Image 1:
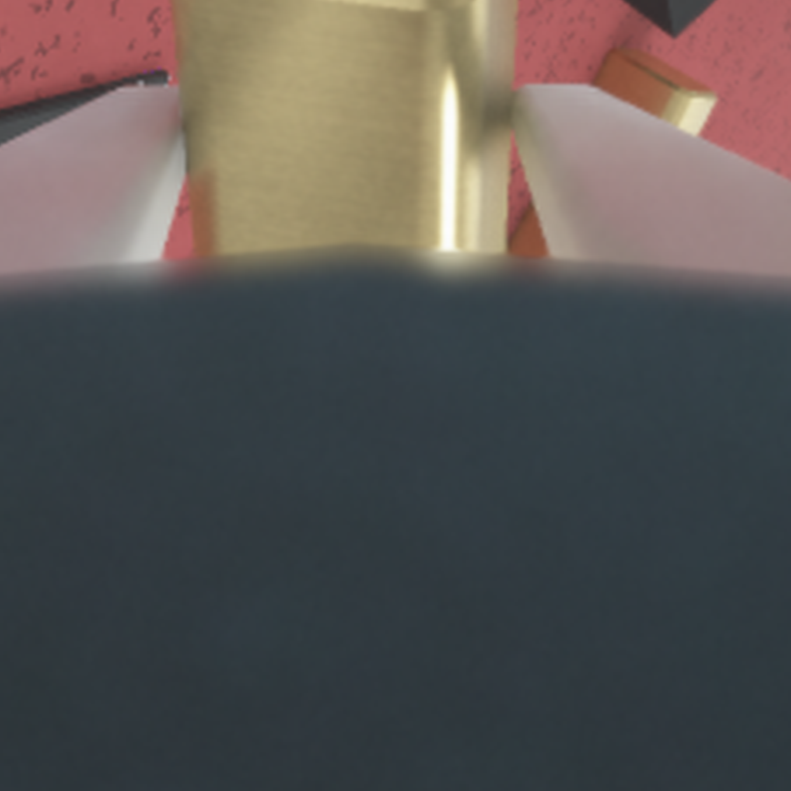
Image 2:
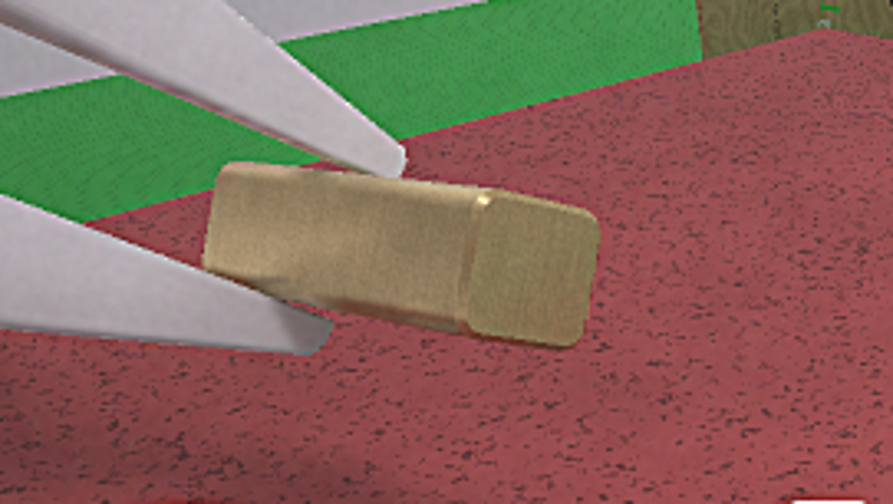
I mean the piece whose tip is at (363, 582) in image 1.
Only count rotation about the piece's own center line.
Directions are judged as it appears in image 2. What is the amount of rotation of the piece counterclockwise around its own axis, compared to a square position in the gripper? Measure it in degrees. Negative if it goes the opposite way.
+14

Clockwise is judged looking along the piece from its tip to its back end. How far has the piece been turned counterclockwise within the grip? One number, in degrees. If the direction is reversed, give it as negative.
+14

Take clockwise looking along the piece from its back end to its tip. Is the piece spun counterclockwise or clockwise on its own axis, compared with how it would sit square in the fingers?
Clockwise

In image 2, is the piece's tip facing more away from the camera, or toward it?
Toward
